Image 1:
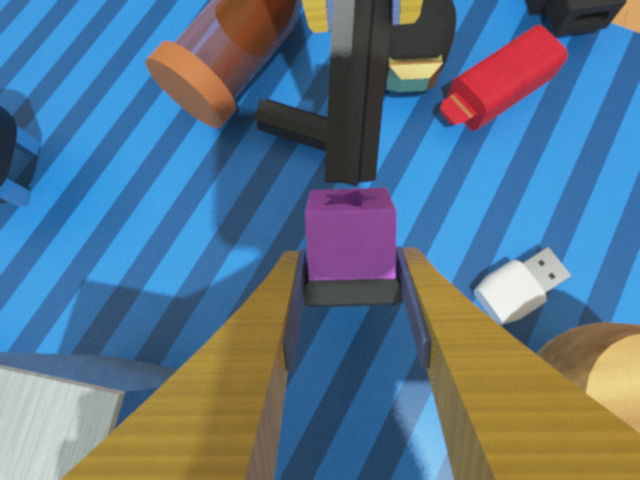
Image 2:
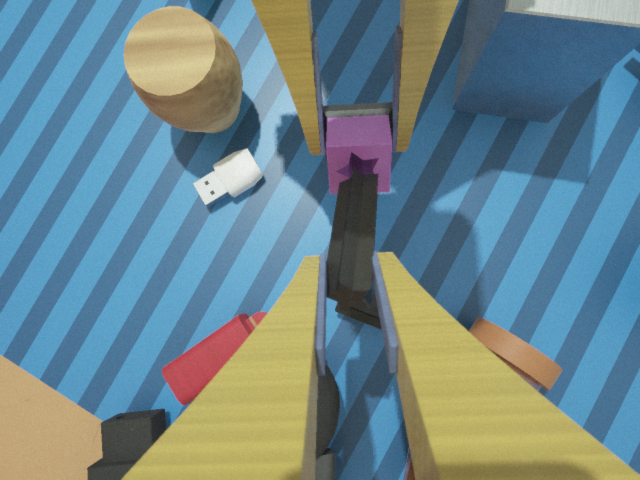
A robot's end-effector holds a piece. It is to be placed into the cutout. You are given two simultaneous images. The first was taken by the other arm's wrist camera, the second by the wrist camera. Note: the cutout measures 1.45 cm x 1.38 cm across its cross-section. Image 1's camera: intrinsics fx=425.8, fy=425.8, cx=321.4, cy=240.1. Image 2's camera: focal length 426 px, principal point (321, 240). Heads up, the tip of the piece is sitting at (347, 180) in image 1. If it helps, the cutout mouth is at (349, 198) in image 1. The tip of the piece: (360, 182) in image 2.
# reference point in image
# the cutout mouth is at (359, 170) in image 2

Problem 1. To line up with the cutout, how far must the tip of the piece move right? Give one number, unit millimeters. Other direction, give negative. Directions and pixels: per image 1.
0.3
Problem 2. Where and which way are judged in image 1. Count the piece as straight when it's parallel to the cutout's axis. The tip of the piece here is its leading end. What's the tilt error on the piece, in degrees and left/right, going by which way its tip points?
5° left
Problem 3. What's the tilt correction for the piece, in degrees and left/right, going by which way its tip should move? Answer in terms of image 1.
5° right
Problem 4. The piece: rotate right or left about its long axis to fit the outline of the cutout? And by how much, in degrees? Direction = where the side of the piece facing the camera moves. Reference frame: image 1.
Right, 1 degree
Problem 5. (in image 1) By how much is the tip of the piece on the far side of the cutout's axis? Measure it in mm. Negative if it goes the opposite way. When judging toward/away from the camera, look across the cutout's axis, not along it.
1.5
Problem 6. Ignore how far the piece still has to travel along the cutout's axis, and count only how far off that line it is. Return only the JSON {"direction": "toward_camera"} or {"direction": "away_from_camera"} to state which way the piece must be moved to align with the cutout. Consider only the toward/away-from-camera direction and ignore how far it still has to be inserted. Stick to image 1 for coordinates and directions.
{"direction": "toward_camera"}
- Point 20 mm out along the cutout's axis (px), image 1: (347, 111)
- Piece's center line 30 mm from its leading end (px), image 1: (357, 41)
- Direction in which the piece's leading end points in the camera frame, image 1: [-0.05, 0.93, 0.37]
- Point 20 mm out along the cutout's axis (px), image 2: (361, 212)
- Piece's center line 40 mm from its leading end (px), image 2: (350, 281)
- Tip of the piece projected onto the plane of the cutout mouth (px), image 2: (360, 174)
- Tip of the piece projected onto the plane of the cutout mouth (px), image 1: (347, 197)
